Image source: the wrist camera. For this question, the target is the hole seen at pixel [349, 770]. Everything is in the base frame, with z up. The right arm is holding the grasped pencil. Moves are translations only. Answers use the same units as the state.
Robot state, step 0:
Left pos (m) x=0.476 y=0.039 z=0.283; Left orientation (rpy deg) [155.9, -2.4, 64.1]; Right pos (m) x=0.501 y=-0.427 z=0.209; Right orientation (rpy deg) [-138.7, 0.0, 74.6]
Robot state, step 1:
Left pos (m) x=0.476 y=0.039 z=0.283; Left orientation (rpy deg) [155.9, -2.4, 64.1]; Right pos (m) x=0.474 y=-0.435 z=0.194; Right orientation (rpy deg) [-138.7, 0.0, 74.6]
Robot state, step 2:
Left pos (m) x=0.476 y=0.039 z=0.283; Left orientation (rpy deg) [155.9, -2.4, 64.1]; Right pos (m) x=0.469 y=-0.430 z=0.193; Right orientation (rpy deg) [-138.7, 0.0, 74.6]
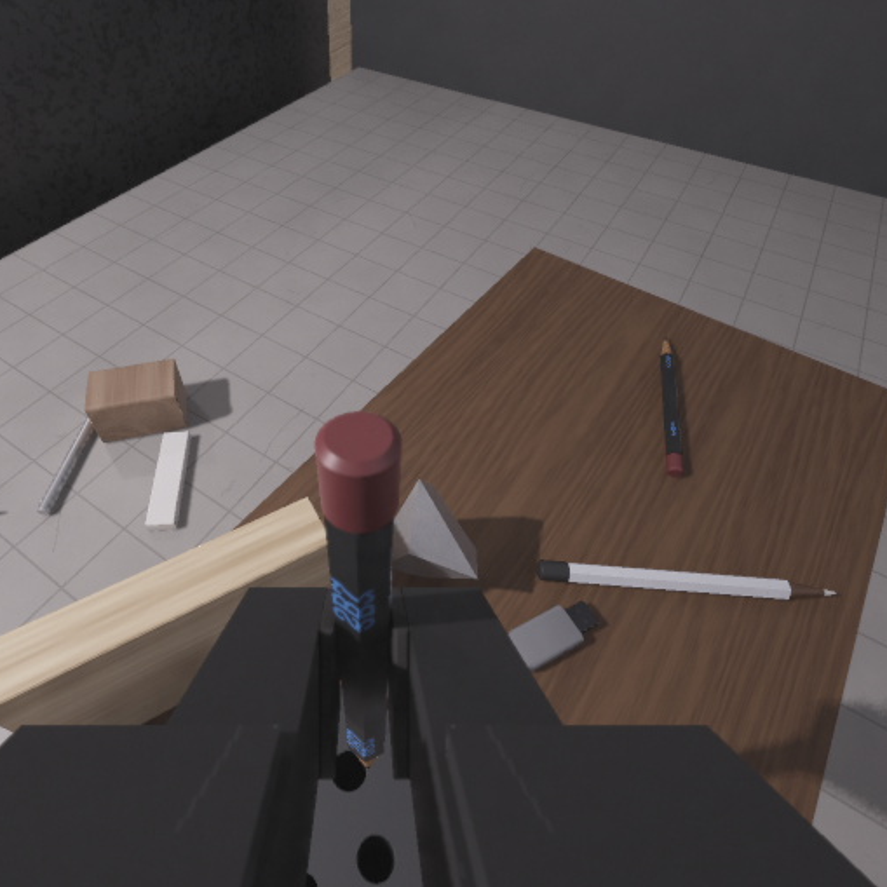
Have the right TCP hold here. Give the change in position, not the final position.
x=0.000 y=0.000 z=0.000
